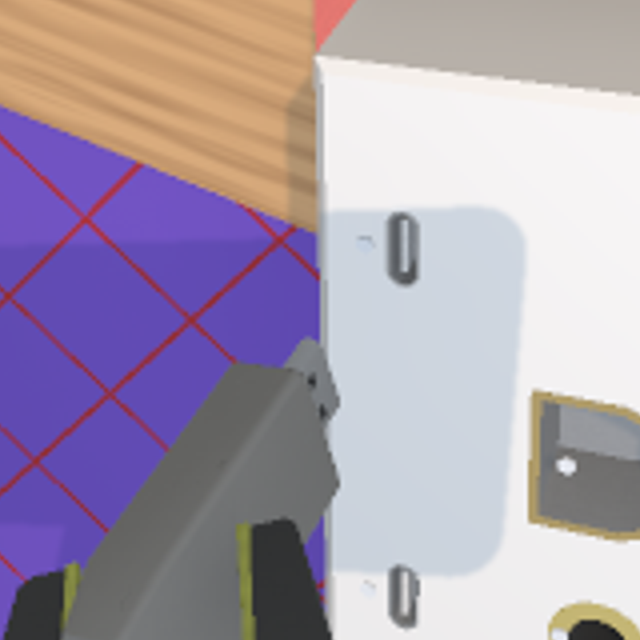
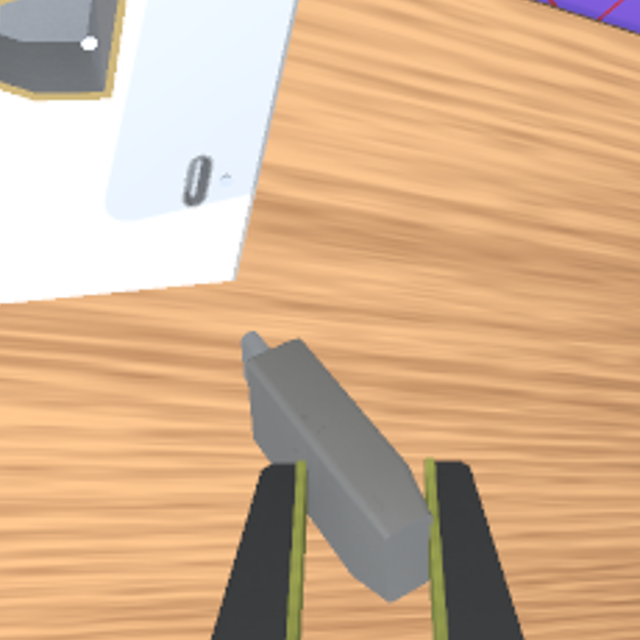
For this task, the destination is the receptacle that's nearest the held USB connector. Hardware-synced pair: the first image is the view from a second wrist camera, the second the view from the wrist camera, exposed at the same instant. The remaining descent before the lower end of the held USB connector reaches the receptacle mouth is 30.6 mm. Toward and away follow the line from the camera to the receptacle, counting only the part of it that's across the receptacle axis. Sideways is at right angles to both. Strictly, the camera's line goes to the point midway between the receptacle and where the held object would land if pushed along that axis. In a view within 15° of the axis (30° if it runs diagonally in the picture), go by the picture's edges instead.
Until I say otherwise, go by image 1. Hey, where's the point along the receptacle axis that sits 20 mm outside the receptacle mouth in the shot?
(350, 351)

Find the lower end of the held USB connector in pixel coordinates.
(321, 371)

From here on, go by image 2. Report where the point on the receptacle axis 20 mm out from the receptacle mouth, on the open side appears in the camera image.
(236, 272)

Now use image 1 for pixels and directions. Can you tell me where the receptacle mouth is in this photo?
(403, 249)

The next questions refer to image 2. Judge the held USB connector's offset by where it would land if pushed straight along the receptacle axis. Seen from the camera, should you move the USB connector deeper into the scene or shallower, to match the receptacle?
Shallower

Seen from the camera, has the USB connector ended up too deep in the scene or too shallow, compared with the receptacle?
Too deep

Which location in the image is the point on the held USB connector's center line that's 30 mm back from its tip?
(373, 512)

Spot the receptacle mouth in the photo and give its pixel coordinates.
(197, 181)

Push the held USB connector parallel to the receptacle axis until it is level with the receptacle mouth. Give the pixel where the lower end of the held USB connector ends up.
(189, 207)

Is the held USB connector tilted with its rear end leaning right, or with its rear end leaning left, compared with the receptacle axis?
Right

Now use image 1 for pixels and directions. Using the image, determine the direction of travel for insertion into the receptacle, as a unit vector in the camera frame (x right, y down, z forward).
[0.36, -0.35, 0.86]

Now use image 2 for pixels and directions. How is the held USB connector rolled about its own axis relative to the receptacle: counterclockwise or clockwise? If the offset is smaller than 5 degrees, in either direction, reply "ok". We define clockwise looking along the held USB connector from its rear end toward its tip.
Counterclockwise

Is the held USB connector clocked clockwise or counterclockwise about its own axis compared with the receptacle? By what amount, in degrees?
Counterclockwise, 12 degrees

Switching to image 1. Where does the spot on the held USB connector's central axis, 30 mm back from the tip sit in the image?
(158, 616)

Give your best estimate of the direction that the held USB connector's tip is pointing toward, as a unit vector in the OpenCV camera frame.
[0.49, -0.46, 0.74]

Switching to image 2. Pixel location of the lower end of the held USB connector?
(250, 355)

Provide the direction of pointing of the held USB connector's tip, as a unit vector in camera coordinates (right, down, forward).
[-0.54, -0.37, 0.75]

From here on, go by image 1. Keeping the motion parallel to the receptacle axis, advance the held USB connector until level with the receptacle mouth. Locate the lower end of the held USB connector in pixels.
(406, 212)

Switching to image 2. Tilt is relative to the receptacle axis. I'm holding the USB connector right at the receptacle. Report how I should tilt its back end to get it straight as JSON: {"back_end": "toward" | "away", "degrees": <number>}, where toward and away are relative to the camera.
{"back_end": "away", "degrees": 4}

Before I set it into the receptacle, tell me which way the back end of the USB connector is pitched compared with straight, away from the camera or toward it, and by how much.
Toward the camera by 4°

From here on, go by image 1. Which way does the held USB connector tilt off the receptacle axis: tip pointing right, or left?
Right
